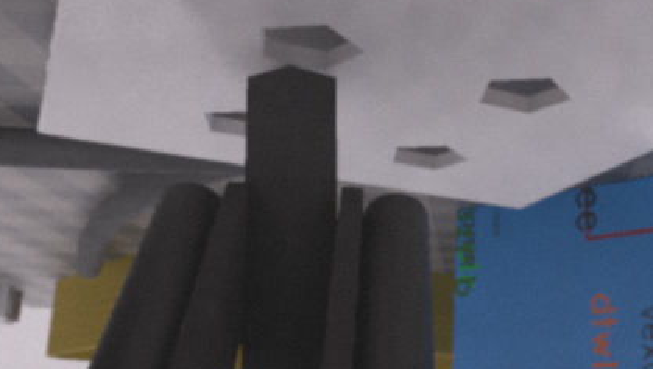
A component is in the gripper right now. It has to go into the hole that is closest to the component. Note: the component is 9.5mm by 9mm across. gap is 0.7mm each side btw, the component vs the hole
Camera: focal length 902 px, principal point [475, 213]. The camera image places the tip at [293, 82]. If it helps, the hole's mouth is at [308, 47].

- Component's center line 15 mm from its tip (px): [291, 216]
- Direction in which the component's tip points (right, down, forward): [-0.04, -0.97, 0.23]
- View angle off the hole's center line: 65 degrees
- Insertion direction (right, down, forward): [0.02, -0.97, 0.26]
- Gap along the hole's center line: 2.0 mm
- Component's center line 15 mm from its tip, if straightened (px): [283, 215]
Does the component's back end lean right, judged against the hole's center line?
Yes
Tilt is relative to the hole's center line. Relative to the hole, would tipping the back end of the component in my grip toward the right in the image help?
No
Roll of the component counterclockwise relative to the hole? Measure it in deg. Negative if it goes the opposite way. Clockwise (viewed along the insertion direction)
+21
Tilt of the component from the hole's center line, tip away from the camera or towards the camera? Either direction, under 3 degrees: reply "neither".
neither
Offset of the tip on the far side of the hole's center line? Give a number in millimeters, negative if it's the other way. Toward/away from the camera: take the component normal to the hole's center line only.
+5.1
